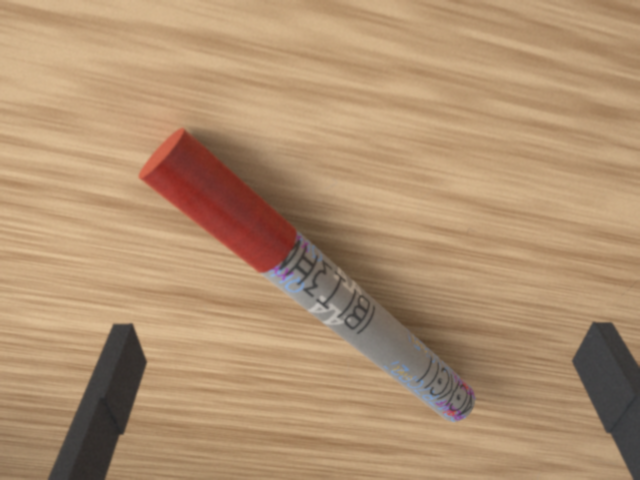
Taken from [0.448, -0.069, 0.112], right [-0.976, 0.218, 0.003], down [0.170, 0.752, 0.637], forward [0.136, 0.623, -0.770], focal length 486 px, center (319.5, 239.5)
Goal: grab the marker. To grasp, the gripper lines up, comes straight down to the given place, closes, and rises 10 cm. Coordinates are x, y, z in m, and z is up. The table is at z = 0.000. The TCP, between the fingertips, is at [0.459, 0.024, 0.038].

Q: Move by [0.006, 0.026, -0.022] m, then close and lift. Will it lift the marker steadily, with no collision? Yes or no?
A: No
